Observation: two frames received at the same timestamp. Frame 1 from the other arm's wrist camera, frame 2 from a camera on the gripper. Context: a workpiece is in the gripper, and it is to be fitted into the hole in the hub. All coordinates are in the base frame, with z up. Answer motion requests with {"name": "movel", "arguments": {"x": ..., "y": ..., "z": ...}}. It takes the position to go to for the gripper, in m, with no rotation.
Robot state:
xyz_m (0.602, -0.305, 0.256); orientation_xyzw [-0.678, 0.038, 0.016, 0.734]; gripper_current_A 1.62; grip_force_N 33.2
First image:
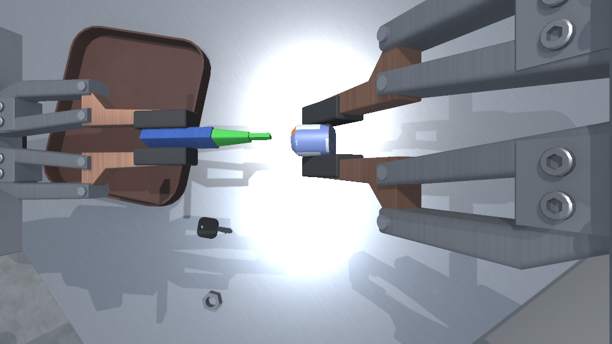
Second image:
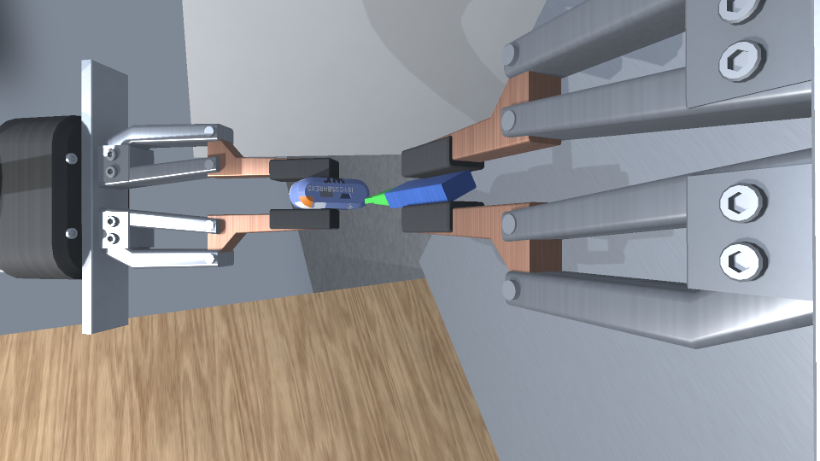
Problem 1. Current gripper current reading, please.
1.62 A
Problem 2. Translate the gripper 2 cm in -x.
{"name": "movel", "arguments": {"x": 0.582, "y": -0.305, "z": 0.256}}
